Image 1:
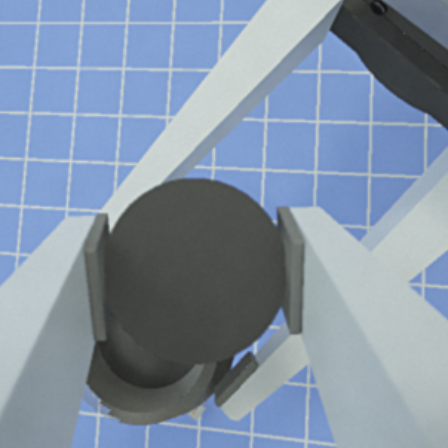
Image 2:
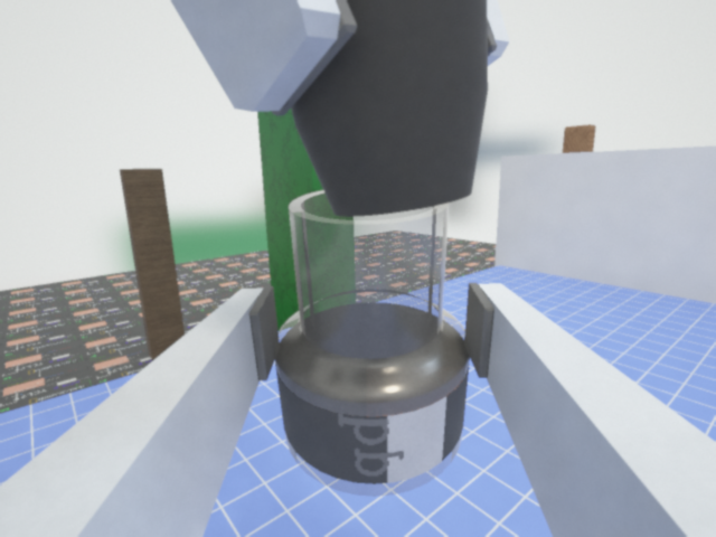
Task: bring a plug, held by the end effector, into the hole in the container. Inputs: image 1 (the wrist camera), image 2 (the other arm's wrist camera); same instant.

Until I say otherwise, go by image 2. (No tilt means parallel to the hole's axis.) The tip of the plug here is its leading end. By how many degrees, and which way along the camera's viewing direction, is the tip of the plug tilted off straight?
7° toward the camera
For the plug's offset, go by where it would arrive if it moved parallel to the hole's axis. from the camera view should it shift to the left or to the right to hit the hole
to the left
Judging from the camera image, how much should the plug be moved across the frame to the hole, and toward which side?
6 mm toward the left
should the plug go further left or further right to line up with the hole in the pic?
further left
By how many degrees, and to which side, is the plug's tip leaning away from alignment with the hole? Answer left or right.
8 degrees, right
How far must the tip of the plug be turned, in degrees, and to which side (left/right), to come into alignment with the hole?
8 degrees, left
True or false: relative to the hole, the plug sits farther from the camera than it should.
False
